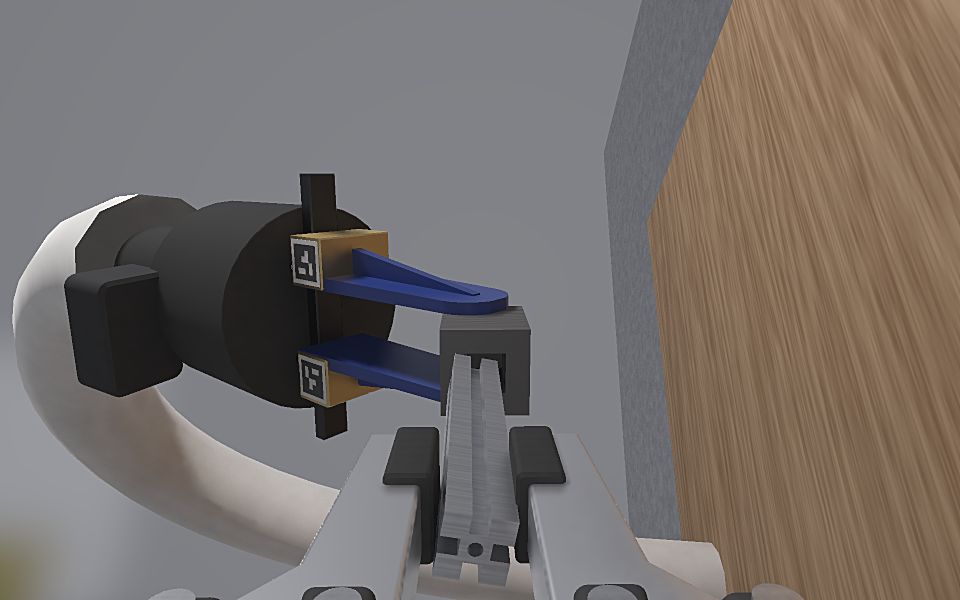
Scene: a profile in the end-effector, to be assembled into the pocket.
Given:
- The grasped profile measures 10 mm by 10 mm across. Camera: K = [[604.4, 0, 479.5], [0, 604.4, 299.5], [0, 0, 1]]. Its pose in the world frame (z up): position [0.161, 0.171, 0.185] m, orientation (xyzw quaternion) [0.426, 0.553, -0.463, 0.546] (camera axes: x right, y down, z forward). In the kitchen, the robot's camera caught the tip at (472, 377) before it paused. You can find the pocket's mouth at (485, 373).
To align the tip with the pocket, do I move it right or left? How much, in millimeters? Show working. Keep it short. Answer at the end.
Tip at (472, 377), pocket at (485, 373)
Gap along the axis ≈ 10.6 mm
Pushed straight in, it lands at (472, 363)
Its miss has a component of 12.4 px left
Scale that way ≈ 3.96 px/mm
Offset = 12.4 / 3.96 = 3.1 mm
So: right, 3.1 mm
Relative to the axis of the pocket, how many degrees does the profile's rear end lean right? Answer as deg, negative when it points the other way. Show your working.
Tip at (472, 377)
50 mm back along its center line: (474, 494)
If it were straight, that would be at (472, 485)
The difference has a component of 1.2 px right
At about 6.49 px/mm, that's 1.2 / 6.49 = 0.2 mm
Its rear end leans asin(0.2 / 50) = 0° that way
So: 0
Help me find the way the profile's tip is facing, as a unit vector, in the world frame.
[-0.03, -1.00, 0.05]
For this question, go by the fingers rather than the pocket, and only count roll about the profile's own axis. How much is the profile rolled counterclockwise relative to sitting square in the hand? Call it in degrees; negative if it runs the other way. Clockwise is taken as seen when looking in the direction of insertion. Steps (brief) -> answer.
Across its tip, its midline runs from (451, 373) to (493, 380)
Square in the fingers, that would run from (451, 377) to (493, 377)
So it's rolled about 11° clockwise
So: -11
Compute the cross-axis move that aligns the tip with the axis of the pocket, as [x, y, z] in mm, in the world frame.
[2.6, -0.2, -3.3]
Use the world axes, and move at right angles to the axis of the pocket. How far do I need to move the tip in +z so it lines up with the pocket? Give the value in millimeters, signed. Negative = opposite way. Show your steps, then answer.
Move right ≈ 3.1 mm, along [-0.08, -0.05, -1.00]
Move away from the camera ≈ 2.8 mm, along [1.00, 0.00, -0.08]
z: 3.1 × -1.0 + 2.8 × -0.08 = -3.3 mm
So: -3.3
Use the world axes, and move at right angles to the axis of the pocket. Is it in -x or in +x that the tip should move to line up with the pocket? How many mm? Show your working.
Move right ≈ 3.1 mm, along [-0.08, -0.05, -1.00]
Move away from the camera ≈ 2.8 mm, along [1.00, 0.00, -0.08]
x: 3.1 × -0.08 + 2.8 × 1.0 = 2.6 mm
So: +x, 2.6 mm
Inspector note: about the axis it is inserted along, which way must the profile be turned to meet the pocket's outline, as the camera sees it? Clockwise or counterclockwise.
counterclockwise
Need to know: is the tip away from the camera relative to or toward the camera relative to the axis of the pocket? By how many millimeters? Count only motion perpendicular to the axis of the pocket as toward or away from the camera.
toward, 2.8 mm
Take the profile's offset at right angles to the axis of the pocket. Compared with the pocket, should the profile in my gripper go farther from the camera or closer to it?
It should go farther from the camera.
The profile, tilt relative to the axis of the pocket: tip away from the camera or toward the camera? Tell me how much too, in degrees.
toward, 2°
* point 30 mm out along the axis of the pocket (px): (488, 421)
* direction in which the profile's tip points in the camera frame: [-0.02, -0.24, 0.97]
